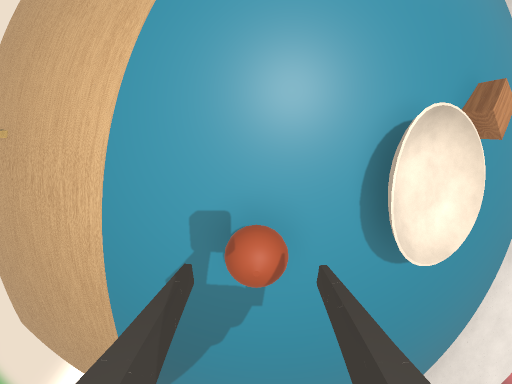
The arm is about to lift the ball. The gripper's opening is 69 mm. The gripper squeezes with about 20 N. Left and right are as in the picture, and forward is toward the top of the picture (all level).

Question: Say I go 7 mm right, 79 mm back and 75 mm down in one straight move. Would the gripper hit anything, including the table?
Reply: No
